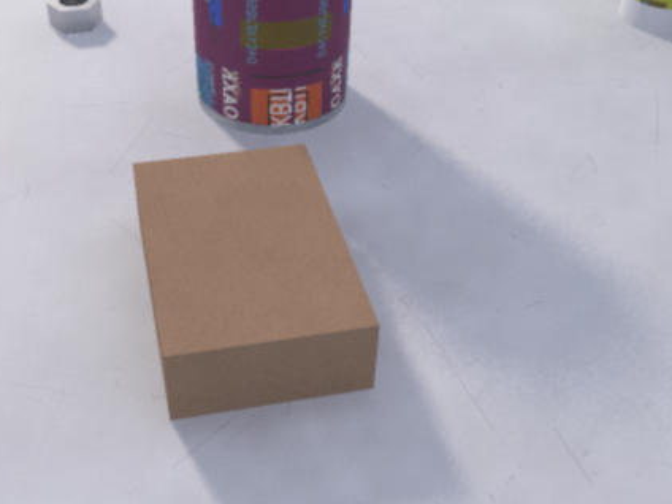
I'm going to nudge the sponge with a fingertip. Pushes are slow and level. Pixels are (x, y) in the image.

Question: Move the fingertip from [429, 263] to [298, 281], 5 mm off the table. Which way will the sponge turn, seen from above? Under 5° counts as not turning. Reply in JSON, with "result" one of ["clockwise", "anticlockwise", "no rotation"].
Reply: {"result": "no rotation"}
